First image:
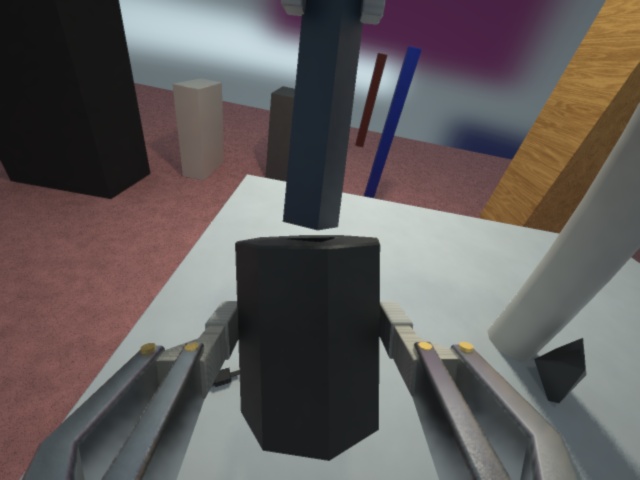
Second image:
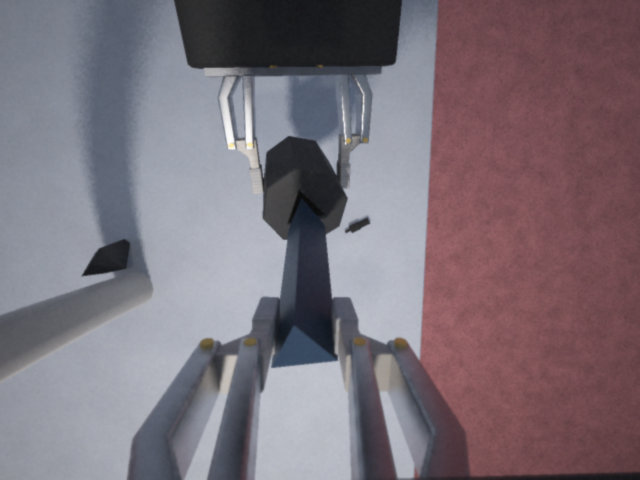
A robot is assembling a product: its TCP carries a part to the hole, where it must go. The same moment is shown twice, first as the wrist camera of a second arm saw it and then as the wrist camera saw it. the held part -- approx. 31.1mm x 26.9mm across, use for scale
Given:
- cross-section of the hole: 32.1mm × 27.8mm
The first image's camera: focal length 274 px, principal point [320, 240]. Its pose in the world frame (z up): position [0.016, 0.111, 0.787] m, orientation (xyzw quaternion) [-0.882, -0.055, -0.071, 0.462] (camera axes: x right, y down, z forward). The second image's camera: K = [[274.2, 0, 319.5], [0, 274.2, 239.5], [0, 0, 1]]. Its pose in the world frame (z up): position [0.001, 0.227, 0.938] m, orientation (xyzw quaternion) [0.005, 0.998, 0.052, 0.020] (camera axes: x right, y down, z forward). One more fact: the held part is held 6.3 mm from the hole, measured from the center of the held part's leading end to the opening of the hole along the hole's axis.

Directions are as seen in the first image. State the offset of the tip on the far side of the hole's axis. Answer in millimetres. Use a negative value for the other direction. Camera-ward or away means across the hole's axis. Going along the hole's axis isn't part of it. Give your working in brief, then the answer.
The first image: tip at [312, 226], hole at [312, 239]
The second image: tip at [305, 218], hole at [304, 210]
Let g be the gap along the axis, d the offset away from the first image's camera, and s the offset to the right in the first image
s ≈ 0.1 mm
In the first image it looks 6.6 mm out along the axis: 1.0 g + 0.08 d = 6.6
In the second image it looks 6.6 mm out along the axis: 0.5 g + 0.85 d - 0.13 s = 6.6
Solving: g = 6.3 mm, d = 4.1 mm
Final answer: 4.1
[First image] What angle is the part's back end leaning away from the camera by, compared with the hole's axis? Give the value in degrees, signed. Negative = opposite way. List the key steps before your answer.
If it were straight, the part would be seen about 88° from end-on
It's seen about 85° from end-on
Its back end leans 88 - 85 = 3° towards the camera, so its tip points away from the camera
Final answer: -3
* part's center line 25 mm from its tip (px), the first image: [318, 177]
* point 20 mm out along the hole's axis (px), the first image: [312, 199]
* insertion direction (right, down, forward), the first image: [0.01, 1.00, 0.08]
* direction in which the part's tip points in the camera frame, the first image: [-0.11, 0.98, 0.14]
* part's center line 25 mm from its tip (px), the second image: [304, 233]
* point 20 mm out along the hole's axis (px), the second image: [306, 223]
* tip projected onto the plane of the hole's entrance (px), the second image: [304, 214]
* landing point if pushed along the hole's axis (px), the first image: [312, 238]
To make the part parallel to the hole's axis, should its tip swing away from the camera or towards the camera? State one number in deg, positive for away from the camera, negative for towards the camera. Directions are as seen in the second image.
-5
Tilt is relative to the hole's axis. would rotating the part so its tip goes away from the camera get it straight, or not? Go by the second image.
no
